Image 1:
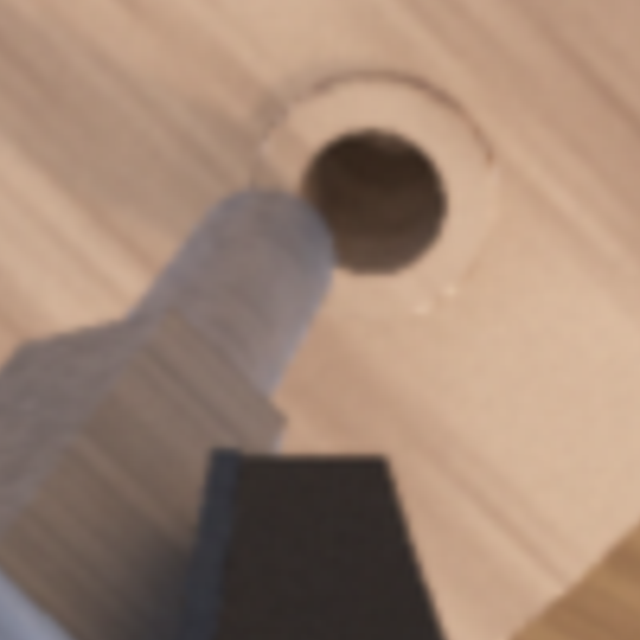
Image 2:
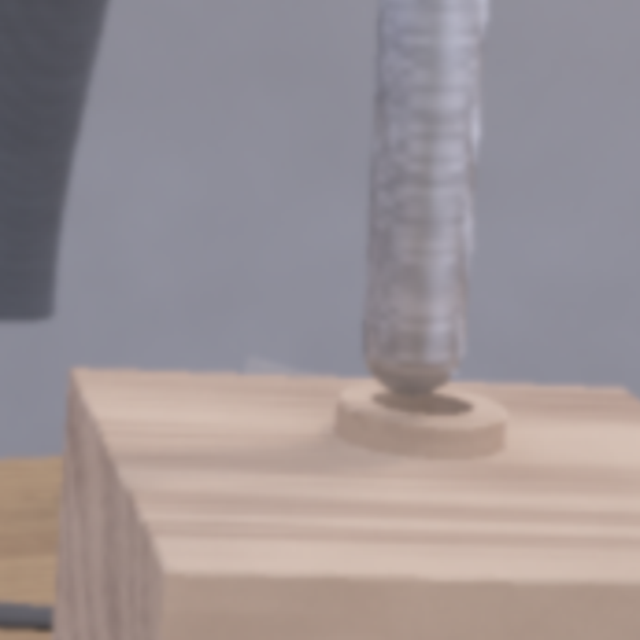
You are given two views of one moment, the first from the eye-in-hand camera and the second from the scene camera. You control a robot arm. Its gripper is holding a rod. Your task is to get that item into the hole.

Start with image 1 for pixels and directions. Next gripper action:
Swing the rod's rear end 3 degrees right, pivoting on its tip. Shift the rod 0.006 m right and 0.002 m up in the image. Then slide it straight in.
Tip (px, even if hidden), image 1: [273, 244]
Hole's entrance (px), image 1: [372, 203]
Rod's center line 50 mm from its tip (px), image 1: [118, 482]
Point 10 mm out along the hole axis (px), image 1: [363, 242]
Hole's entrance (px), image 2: [422, 402]
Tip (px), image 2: [410, 393]
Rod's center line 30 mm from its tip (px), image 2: [429, 64]
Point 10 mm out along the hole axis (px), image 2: [433, 299]
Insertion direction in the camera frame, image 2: [-0.07, 0.95, 0.29]
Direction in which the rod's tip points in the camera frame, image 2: [-0.02, 0.95, 0.32]
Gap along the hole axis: 0.002 m
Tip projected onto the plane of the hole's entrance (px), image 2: [408, 417]
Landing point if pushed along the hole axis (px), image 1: [276, 235]
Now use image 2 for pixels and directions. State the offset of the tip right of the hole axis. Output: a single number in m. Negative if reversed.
-0.001
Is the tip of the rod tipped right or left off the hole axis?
Right
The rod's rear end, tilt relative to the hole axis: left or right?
Left
